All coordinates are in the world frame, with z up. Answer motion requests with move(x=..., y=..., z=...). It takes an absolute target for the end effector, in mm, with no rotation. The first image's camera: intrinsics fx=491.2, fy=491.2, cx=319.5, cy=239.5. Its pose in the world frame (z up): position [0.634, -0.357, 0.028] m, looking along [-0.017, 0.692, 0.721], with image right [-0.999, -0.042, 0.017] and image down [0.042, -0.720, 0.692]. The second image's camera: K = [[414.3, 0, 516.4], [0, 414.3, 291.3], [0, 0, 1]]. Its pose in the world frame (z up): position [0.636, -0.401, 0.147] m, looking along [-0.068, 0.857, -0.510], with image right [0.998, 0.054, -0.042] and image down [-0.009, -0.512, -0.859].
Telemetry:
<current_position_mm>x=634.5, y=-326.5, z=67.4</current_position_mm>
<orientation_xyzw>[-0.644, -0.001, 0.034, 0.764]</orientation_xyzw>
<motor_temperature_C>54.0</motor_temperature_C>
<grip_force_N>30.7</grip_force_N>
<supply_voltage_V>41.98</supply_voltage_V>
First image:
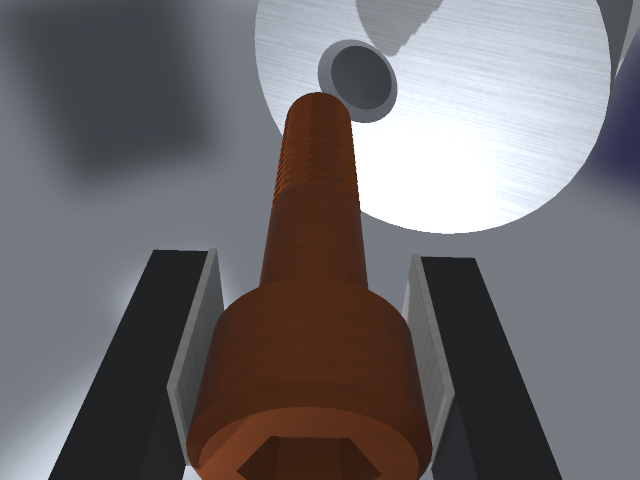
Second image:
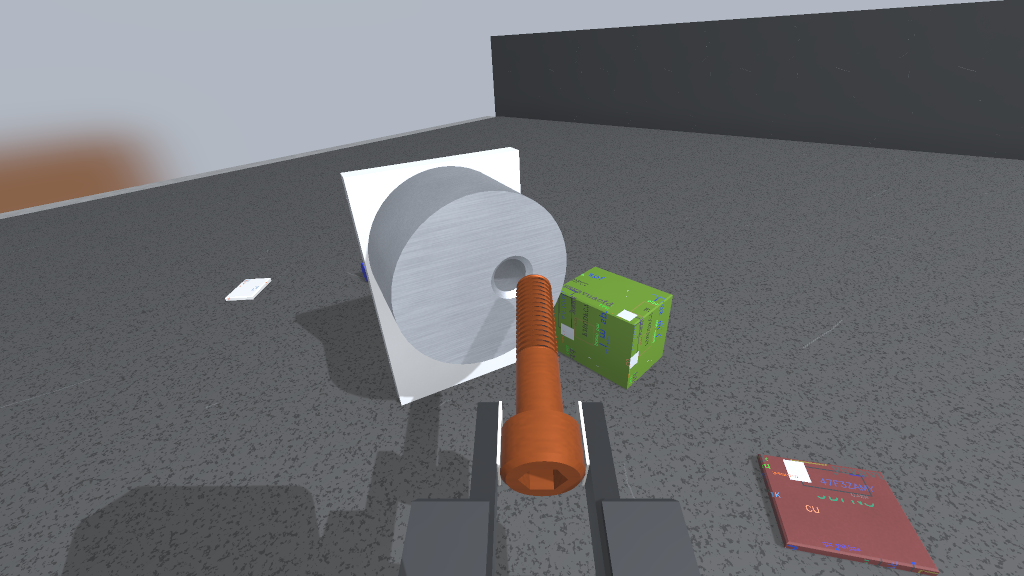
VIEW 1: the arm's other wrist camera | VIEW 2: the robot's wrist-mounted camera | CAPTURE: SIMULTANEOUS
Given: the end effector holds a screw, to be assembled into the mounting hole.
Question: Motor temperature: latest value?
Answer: 54.0 C

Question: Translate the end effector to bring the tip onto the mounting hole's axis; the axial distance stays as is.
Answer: move(x=633.2, y=-327.3, z=65.5)
